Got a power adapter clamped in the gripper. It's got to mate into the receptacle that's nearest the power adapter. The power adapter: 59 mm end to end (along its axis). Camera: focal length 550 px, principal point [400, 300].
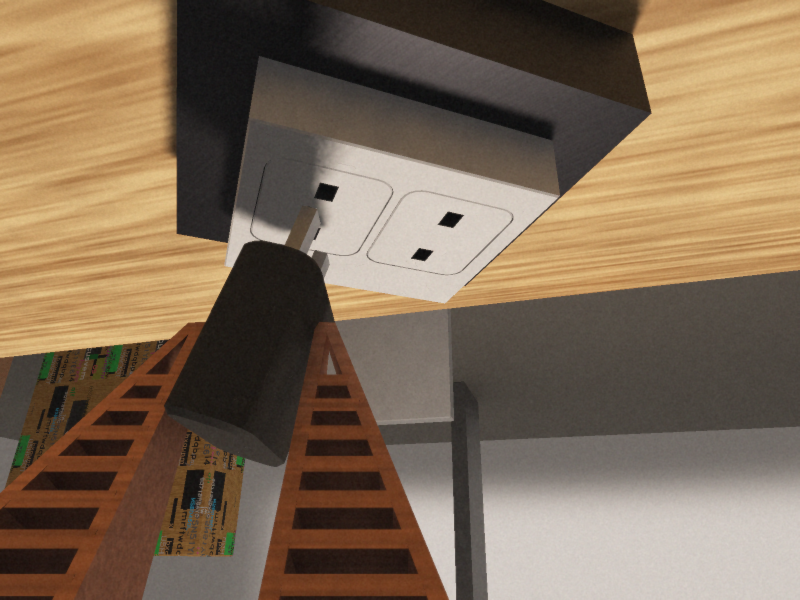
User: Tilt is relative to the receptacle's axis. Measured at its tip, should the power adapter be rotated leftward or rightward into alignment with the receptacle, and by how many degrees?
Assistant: Leftward, 16°

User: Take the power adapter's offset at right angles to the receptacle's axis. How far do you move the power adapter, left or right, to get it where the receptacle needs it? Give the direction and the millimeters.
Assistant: 0.7 mm left

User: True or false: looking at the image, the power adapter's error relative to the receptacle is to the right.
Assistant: True

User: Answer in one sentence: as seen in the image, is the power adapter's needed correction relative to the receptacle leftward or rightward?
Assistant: Its needed correction is leftward.

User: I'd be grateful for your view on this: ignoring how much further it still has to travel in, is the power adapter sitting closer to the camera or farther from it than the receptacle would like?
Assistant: closer

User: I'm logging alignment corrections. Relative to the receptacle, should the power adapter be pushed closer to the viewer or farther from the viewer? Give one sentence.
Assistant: It should be pushed farther from the viewer.

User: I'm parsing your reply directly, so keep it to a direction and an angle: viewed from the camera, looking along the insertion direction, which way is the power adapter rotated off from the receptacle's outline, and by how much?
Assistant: counterclockwise 20°
